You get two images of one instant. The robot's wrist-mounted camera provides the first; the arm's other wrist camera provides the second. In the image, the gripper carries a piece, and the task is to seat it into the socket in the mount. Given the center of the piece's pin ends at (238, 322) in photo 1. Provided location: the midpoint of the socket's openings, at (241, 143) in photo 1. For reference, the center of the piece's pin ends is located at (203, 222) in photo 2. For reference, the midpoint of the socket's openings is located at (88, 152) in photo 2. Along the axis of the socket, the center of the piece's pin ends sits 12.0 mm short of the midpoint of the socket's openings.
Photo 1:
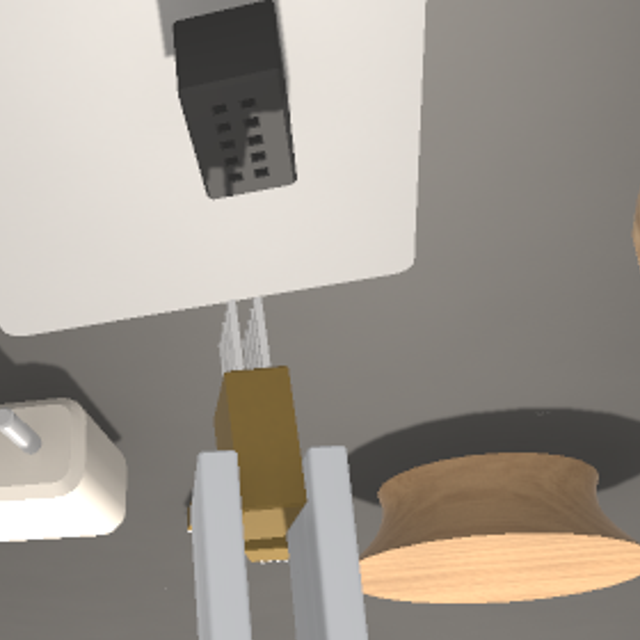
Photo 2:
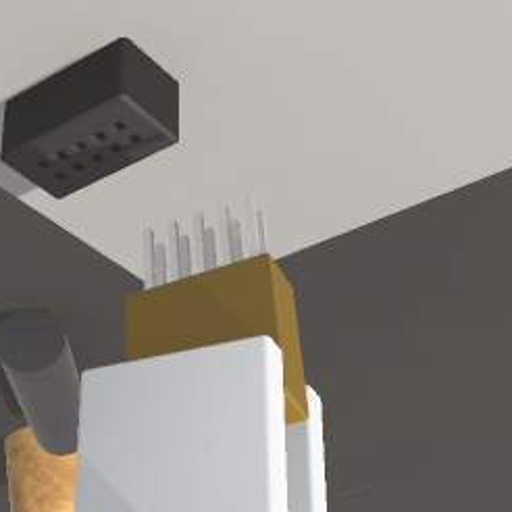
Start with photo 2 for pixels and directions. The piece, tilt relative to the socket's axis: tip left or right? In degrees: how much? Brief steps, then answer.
Tip at (203, 222)
10 mm back along its center line: (210, 311)
If it were straight, that would be at (204, 316)
The difference has a component of 5.3 px right
At about 11.32 px/mm, that's 5.3 / 11.32 = 0.5 mm
Its rear end leans asin(0.5 / 10) = 3° that way, so its tip points left
So: Left, 3°
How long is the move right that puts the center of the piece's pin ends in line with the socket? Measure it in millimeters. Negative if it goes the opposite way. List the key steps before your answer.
Tip at (203, 222), socket at (88, 152)
Gap along the axis ≈ 12.0 mm
Pushed straight in, it lands at (201, 121)
Its miss has a component of 113.0 px right
Scale that way ≈ 10.06 px/mm
Offset = 113.0 / 10.06 = 11.2 mm
So: -11.2
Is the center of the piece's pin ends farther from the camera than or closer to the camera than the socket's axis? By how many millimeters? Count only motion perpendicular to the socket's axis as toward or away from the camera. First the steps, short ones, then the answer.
Photo 2: tip at (203, 222), socket at (88, 152)
Photo 1: tip at (238, 322), socket at (241, 143)
Let g be the gap along the axis, d the offset away from photo 2's camera, and s the offset to the right in photo 2
s ≈ 11.2 mm
In photo 2 it looks 5.7 mm out along the axis: 0.79 g + 0.61 d - 0.04 s = 5.7
In photo 1 it looks 17.0 mm out along the axis: 0.8 g - 0.35 d + 0.49 s = 17.0
Solving: g = 12.0 mm, d = -5.5 mm
So: Closer, 5.5 mm
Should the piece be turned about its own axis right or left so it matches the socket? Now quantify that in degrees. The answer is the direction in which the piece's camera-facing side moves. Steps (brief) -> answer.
Across its tip, its midline runs from (150, 239) to (258, 205)
Matched to the socket, that would run from (157, 246) to (251, 197)
So it's rolled about 13° right
So: Left, 13°
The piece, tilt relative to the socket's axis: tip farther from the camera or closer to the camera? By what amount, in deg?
Farther, 4°
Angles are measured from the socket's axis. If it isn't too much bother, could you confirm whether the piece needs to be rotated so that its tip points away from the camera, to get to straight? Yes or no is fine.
No
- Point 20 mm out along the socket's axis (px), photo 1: (260, 334)
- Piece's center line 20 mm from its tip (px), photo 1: (263, 511)
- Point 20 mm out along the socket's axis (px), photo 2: (80, 325)
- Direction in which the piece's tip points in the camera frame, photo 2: [-0.06, -0.84, 0.54]
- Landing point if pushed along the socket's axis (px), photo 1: (229, 220)
